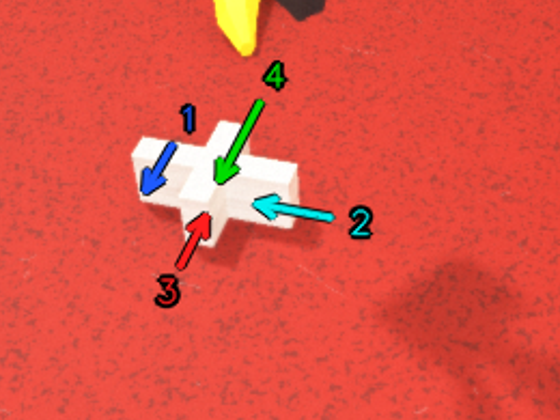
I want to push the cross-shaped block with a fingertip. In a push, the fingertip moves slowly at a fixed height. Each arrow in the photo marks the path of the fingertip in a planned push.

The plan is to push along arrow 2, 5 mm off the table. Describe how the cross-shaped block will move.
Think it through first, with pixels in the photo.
The push goes from (330, 217) to (257, 203).
In the photo, it goes mostly left.
The center of mass is at (217, 182). Projected to the push's height, it's at (218, 198).
The push's line passes through the center of mass.
Pushing left, through the center of mass, slides it with almost no turn.
Answer: It slides along with almost no turn.
